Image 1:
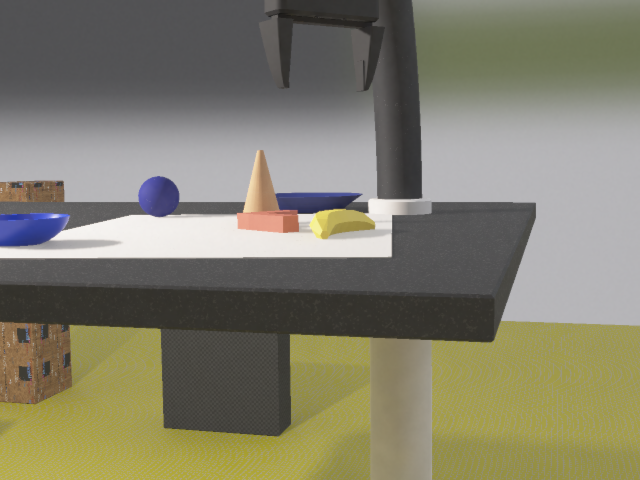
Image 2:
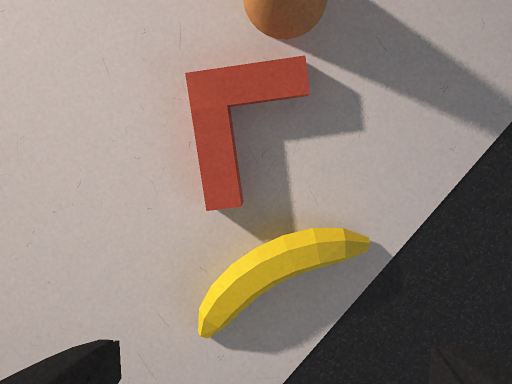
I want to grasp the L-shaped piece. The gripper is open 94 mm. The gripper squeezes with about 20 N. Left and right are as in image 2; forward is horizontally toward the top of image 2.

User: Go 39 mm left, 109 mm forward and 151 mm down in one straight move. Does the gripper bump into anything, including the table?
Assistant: Yes.
